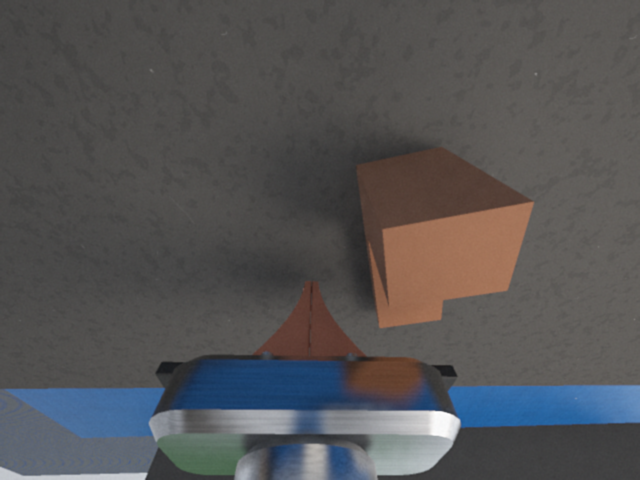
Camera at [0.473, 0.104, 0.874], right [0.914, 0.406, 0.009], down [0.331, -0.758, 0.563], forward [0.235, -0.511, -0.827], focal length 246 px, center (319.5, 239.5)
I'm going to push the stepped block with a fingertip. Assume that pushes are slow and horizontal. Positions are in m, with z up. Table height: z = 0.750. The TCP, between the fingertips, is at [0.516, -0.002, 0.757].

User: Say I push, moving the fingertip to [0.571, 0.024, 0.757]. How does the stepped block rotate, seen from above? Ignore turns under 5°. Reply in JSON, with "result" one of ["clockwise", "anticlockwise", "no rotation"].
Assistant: {"result": "anticlockwise"}

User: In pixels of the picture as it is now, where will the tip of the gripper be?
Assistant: [404, 281]
